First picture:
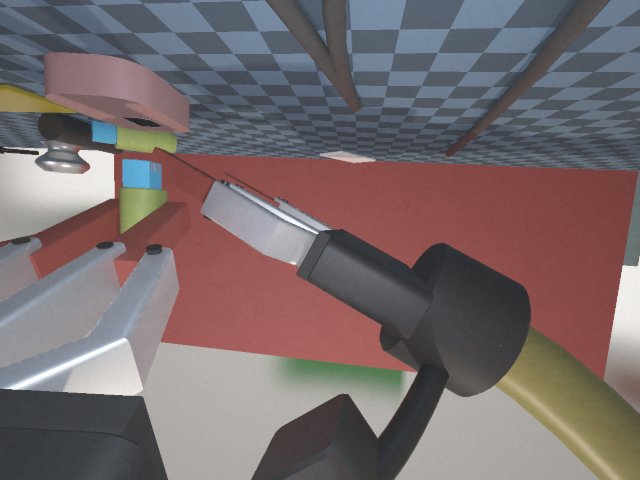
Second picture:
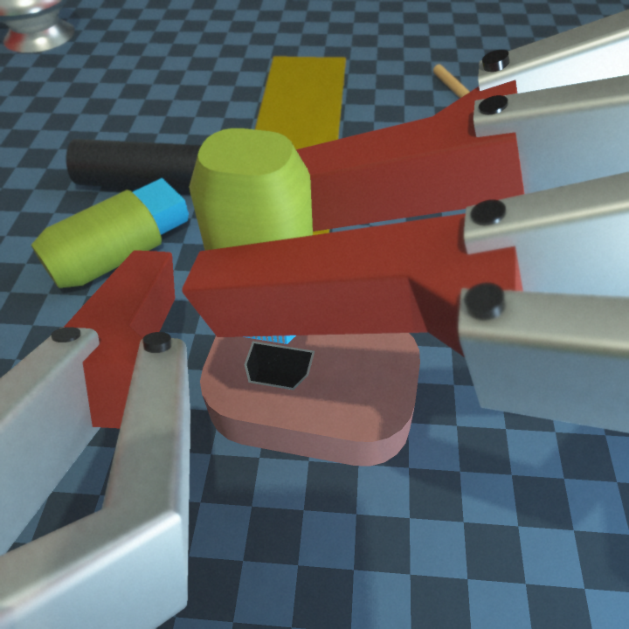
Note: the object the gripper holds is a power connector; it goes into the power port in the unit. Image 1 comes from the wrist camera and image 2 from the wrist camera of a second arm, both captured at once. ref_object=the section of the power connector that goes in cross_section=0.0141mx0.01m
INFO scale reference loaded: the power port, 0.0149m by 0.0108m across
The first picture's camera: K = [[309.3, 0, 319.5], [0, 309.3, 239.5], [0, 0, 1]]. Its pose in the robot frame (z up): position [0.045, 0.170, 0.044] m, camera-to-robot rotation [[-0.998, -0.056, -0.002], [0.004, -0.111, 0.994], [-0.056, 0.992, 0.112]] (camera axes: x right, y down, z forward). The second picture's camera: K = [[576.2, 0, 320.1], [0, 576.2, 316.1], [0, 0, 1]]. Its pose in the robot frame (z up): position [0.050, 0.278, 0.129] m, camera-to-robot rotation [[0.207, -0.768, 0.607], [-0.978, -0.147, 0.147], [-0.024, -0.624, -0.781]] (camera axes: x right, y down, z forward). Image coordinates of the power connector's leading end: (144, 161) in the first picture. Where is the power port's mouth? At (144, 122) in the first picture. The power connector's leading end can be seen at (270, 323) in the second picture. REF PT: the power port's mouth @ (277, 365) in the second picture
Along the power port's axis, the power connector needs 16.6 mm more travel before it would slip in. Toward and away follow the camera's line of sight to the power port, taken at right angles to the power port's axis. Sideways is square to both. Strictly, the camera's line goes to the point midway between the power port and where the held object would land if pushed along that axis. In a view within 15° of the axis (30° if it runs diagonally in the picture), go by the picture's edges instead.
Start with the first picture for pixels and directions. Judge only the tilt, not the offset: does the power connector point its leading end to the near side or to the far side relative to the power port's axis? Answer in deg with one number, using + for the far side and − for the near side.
0.0
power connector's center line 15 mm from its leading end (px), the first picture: (144, 196)
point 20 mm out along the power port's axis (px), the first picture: (144, 169)
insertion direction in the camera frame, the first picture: [0.06, -0.99, -0.11]
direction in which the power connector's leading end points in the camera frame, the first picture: [0.06, -0.99, -0.11]
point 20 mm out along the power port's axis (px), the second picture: (269, 313)
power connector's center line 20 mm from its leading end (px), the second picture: (261, 259)
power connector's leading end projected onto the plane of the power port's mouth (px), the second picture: (277, 365)
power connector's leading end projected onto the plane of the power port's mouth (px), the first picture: (143, 122)
